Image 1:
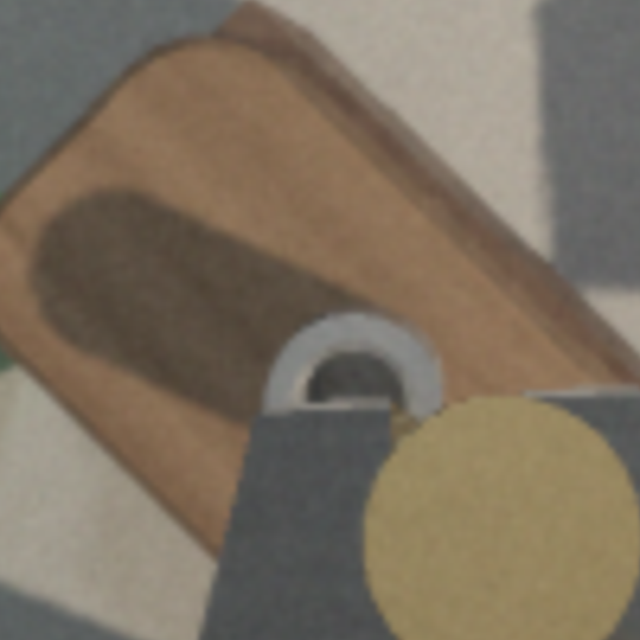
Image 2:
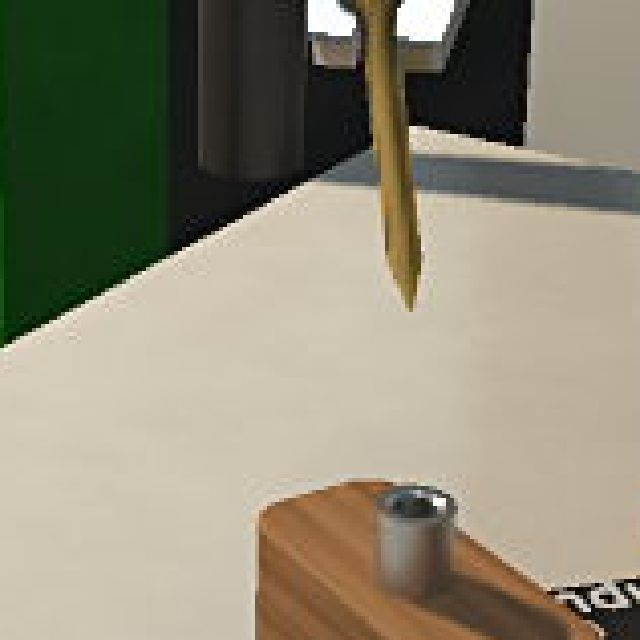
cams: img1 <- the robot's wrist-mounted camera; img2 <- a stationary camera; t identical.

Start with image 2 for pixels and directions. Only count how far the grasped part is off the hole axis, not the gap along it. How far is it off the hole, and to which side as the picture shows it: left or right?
1.8 mm to the left
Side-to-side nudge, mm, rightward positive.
1.8 mm
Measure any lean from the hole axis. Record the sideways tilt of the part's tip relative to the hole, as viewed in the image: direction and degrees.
Right, 8.1°
